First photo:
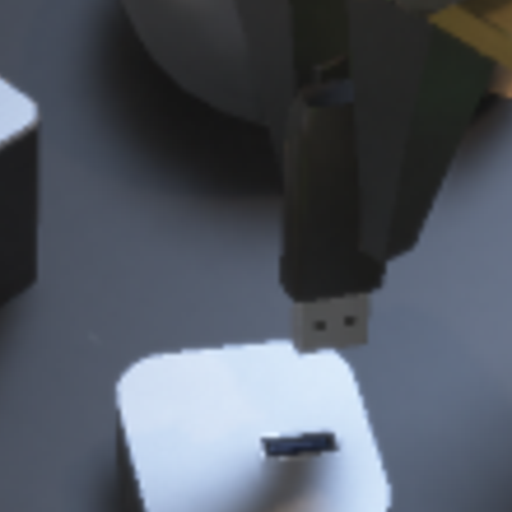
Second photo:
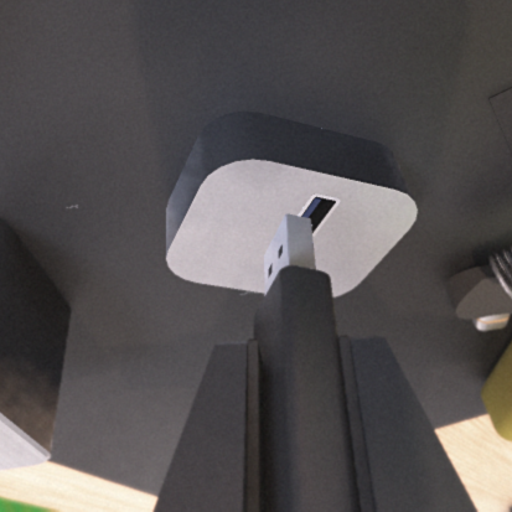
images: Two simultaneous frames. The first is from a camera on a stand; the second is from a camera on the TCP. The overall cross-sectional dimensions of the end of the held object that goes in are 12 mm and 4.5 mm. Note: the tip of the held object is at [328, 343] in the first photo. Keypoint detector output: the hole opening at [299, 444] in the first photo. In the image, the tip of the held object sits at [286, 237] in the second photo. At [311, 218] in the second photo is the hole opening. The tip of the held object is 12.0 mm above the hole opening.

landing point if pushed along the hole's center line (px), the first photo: [324, 395]
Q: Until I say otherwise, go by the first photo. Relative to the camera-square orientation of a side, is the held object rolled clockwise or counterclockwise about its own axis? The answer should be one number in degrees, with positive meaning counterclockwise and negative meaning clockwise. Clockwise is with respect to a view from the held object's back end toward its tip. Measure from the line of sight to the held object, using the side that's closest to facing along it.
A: 20
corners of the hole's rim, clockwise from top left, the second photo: [315, 196], [337, 200], [308, 238], [288, 234]
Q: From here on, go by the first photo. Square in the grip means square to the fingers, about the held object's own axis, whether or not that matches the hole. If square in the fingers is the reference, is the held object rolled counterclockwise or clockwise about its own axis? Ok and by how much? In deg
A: clockwise, 24 degrees
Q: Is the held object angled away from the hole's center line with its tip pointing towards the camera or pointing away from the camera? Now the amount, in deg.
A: towards, 7 degrees
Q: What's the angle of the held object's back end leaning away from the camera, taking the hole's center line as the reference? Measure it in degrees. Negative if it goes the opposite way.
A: 7
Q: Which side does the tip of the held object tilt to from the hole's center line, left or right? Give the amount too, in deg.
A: right, 1 degree
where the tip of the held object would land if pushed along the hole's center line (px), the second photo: [276, 186]
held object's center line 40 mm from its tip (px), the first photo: [339, 141]
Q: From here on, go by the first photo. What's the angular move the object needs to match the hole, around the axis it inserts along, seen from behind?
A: 5 degrees clockwise
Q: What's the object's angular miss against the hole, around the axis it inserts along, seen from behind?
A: 5 degrees counterclockwise
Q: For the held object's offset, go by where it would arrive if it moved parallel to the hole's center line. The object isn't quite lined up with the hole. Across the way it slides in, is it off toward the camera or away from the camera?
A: away
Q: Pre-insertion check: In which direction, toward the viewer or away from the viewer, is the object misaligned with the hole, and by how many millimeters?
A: Away from the viewer, 12.1 mm
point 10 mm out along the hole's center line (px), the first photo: [303, 401]
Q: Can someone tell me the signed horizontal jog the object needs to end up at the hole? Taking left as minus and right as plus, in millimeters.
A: -3.5 mm
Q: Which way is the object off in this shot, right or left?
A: It's off to the right.
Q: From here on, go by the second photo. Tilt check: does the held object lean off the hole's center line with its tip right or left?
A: right
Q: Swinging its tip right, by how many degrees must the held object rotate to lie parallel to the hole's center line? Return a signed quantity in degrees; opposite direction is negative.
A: -5
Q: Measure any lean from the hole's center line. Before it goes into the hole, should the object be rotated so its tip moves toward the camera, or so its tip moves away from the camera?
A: It should be rotated so its tip moves toward the camera.
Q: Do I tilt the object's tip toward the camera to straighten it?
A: Yes.
